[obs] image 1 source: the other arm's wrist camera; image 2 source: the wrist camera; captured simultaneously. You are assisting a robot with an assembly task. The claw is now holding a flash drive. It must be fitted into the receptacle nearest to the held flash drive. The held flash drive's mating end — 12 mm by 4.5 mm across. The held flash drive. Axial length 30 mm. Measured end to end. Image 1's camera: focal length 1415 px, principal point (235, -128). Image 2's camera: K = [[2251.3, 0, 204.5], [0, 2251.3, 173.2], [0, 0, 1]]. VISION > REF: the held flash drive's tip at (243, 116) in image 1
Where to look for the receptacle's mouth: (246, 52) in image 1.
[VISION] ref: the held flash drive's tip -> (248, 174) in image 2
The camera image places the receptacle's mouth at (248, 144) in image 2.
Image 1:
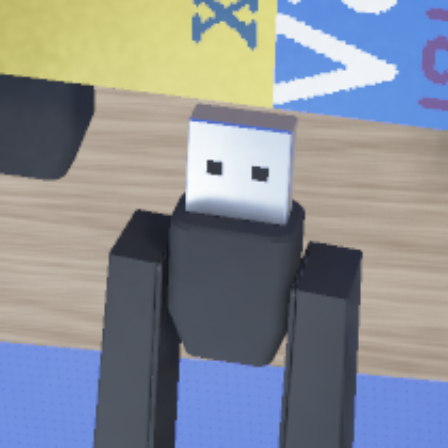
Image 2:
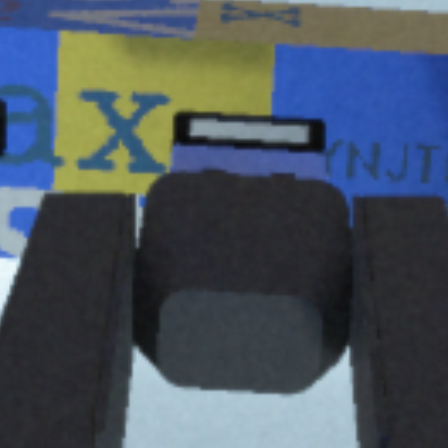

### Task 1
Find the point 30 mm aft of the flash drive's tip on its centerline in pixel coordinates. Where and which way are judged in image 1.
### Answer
(231, 344)

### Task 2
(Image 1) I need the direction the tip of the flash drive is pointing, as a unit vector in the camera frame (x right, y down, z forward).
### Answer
[0.05, -0.96, -0.28]

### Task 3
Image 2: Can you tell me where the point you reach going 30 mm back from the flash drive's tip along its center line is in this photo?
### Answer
(239, 342)

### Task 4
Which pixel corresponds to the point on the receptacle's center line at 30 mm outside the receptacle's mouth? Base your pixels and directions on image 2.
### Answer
(242, 262)

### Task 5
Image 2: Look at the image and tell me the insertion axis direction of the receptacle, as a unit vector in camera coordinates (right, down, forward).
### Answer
[0.03, -0.29, 0.96]

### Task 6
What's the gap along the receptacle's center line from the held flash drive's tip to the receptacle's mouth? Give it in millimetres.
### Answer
8.3 mm

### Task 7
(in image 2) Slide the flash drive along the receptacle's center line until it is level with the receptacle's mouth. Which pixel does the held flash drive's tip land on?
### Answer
(249, 146)

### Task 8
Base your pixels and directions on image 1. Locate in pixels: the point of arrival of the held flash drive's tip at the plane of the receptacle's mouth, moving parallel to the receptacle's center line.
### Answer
(245, 53)

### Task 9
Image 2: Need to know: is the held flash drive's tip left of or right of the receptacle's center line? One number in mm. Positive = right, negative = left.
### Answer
0.1

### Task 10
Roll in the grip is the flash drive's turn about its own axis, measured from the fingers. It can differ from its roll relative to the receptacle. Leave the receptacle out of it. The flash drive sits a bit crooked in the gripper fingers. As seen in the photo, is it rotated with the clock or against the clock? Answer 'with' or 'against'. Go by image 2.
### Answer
with

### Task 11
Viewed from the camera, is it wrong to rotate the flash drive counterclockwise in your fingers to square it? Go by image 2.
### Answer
No

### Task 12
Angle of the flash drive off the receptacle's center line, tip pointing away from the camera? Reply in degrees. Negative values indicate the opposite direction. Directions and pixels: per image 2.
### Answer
-5.1

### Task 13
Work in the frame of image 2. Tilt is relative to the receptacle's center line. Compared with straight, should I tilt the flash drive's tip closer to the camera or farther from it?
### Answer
Farther from the camera.
